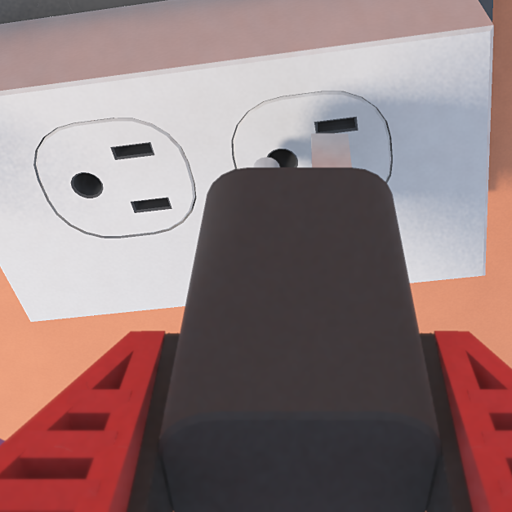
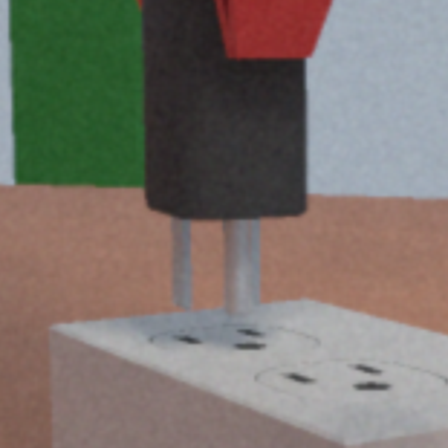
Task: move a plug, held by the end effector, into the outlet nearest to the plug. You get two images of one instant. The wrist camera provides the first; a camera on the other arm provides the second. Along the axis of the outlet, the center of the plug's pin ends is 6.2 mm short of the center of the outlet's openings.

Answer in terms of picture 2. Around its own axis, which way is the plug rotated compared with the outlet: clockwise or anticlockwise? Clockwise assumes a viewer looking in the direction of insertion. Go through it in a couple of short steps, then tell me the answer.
Across its leading end, its midline runs from (187, 312) to (264, 306)
Matched to the outlet, that would run from (189, 313) to (261, 305)
So it's rolled about 8° clockwise
Answer: clockwise
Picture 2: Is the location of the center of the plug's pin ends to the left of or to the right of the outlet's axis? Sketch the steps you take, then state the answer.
Leading end at (226, 309), outlet at (233, 341)
Gap along the axis ≈ 6.2 mm
Pushed straight in, it lands at (226, 344)
Its miss has a component of 7.1 px to the left
Scale that way ≈ 5.71 px/mm
Offset = 7.1 / 5.71 = 1.2 mm
Answer: left
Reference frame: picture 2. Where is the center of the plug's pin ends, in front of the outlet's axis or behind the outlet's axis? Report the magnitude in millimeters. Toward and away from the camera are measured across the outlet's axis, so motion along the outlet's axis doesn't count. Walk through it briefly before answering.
Picture 2: leading end at (226, 309), outlet at (233, 341)
Picture 1: leading end at (299, 166), outlet at (312, 158)
Let g be the gap along the axis, d the offset away from picture 2's camera, and s the offset to the right in picture 2
s ≈ -1.2 mm
In picture 2 it looks 5.5 mm out along the axis: 0.98 g + 0.19 d = 5.5
In picture 1 it looks -2.4 mm across the axis (right is positive): 0.92 d - 0.38 s = -2.4
Solving: g = 6.2 mm, d = -3.1 mm
Answer: in front, 3.1 mm
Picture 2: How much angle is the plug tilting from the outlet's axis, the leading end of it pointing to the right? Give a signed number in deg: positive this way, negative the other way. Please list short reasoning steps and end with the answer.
Leading end at (226, 309)
30 mm back along its center line: (224, 136)
If it were straight, that would be at (224, 136)
The difference has a component of 0.0 px to the right
At about 5.85 px/mm, that's 0.0 / 5.85 = 0.0 mm
Its back end leans asin(0.0 / 30) = 0° that way
Answer: 0
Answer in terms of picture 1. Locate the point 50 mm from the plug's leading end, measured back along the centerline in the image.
(299, 403)
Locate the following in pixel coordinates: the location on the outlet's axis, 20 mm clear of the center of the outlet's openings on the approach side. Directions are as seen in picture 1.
(314, 225)
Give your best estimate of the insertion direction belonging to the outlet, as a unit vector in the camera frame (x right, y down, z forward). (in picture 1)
[0.00, -0.59, 0.81]
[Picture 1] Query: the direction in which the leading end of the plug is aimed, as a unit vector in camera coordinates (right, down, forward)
[0.00, -0.59, 0.81]
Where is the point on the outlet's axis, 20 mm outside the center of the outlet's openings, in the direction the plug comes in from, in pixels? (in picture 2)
(232, 228)
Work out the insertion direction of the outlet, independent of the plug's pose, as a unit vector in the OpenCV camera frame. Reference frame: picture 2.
[0.01, 0.99, 0.14]
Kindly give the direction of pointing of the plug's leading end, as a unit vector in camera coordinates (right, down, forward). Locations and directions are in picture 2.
[0.01, 0.99, 0.14]
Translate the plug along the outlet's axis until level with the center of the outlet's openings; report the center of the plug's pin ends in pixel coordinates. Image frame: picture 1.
(299, 148)
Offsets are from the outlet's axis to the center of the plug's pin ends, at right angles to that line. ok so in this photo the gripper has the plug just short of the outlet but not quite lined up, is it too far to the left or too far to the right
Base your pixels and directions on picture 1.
too far to the left
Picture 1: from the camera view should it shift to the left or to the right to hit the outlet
to the right
